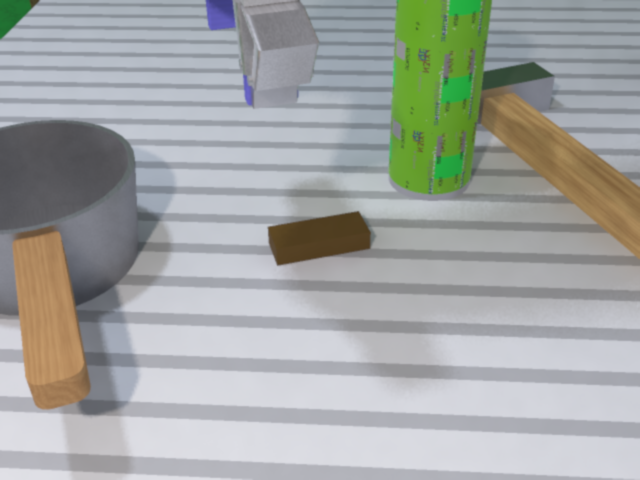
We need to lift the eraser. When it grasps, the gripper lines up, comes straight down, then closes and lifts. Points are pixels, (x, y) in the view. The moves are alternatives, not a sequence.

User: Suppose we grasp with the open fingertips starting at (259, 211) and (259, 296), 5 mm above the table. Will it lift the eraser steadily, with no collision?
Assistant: No

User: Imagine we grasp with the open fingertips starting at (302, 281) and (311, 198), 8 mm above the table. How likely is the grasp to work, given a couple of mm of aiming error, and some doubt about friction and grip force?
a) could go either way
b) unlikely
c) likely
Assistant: c

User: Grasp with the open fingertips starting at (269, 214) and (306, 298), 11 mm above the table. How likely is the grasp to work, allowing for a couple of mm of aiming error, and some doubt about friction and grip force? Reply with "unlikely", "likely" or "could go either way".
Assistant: could go either way
